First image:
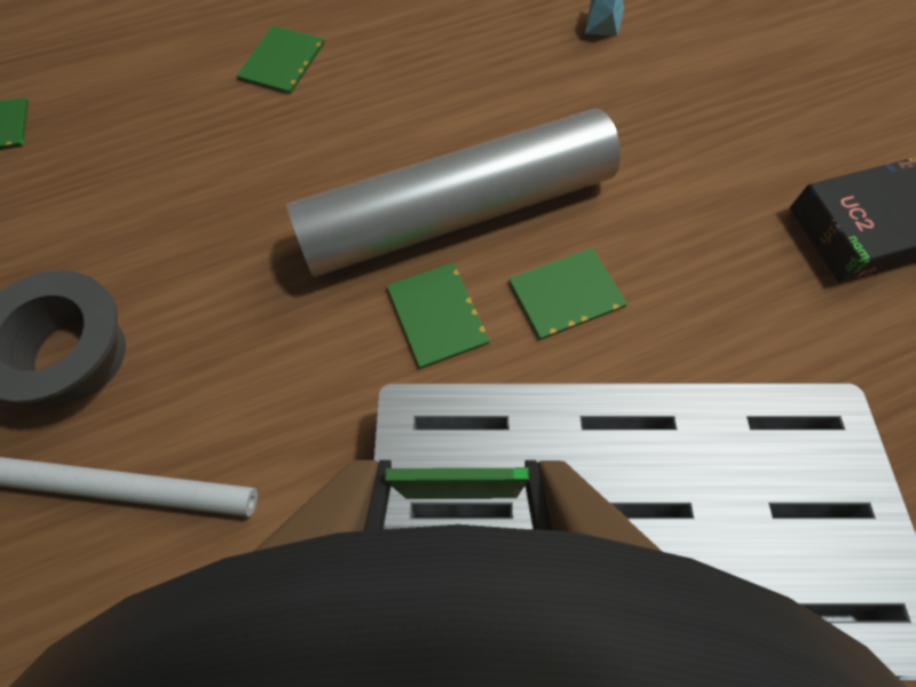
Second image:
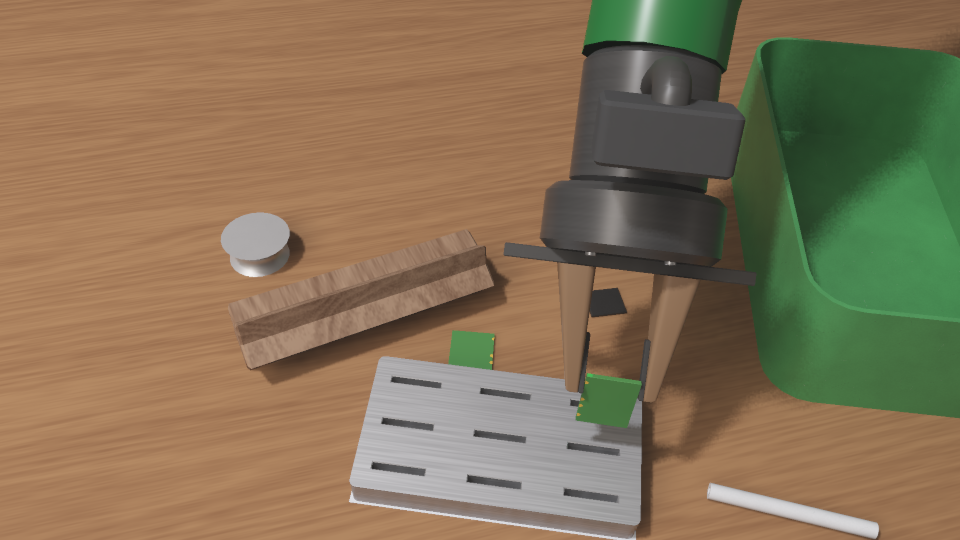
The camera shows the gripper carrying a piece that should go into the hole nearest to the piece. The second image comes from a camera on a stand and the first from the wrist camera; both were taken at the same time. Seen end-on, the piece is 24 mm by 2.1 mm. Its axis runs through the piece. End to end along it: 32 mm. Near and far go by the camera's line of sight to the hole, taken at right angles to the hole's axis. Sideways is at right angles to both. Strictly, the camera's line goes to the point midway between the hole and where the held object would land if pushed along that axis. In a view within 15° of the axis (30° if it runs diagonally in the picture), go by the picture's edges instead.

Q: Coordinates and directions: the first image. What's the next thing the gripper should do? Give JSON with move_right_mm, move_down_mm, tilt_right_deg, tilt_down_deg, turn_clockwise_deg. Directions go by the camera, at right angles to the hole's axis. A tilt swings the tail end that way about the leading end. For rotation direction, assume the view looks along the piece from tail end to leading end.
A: {"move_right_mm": 0.1, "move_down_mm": -2.0, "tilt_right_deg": 2, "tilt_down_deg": -9, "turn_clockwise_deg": 0}

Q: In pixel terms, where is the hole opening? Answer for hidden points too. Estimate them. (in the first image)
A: (461, 510)

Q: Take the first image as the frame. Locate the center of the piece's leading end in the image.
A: (461, 494)

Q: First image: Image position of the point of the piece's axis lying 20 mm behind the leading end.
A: (458, 482)

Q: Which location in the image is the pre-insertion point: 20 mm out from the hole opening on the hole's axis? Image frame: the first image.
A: (461, 488)

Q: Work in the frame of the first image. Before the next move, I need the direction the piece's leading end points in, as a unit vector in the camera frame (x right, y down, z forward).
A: [0.03, 0.34, 0.94]

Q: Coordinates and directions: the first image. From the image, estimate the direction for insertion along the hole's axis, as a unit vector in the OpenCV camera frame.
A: [0.00, 0.49, 0.87]

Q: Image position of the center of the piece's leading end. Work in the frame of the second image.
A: (601, 422)

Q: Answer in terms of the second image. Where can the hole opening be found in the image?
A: (593, 448)

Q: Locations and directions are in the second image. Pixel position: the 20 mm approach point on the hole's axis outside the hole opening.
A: (599, 429)

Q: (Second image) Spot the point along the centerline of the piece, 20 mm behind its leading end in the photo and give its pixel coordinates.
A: (609, 395)

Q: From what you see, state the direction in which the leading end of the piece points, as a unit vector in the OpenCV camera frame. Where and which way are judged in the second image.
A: [-0.08, 0.73, 0.68]

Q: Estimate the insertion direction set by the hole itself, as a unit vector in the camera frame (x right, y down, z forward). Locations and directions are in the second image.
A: [-0.03, 0.62, 0.79]

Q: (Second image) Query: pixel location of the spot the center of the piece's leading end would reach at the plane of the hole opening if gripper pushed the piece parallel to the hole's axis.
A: (594, 444)

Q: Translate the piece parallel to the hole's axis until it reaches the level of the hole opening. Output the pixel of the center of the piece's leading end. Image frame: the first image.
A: (460, 518)

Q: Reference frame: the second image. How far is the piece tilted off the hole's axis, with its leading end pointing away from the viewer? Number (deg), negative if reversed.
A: -9

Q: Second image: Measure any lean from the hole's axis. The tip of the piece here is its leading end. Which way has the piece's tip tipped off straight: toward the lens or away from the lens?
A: Toward the lens, by 9°.
